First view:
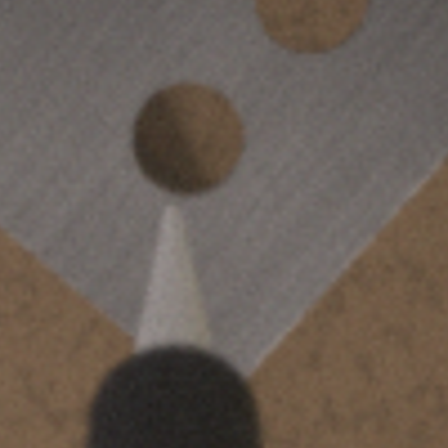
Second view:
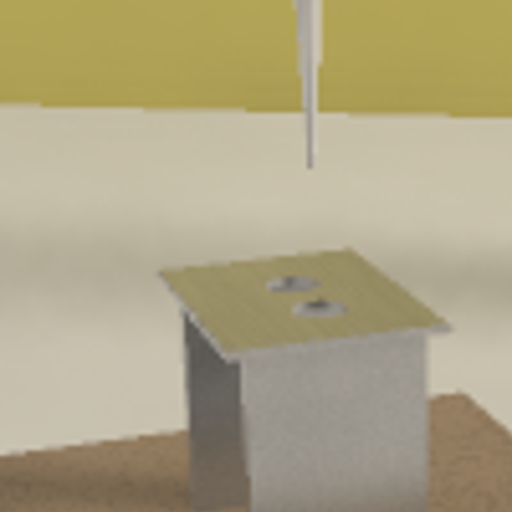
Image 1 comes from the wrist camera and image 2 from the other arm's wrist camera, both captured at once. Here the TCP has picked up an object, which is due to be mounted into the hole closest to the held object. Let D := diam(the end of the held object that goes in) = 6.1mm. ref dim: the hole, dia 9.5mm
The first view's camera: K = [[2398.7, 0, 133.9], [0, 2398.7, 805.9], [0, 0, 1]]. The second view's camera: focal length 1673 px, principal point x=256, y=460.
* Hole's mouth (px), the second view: x=318, y=309
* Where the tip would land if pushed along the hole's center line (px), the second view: x=315, y=311
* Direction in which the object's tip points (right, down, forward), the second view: [0.04, 0.92, 0.38]
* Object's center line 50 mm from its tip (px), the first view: x=174, y=436
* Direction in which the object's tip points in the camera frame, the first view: [0.01, -0.47, 0.88]
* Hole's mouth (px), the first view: x=188, y=139
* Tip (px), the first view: x=173, y=213
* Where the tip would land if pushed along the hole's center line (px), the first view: x=172, y=141
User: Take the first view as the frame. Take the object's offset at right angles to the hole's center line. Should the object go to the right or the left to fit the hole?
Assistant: It should go to the right.
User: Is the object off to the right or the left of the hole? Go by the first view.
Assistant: It's off to the left.
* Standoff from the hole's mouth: 24.0 mm
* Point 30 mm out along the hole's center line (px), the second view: x=314, y=130
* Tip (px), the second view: x=311, y=169
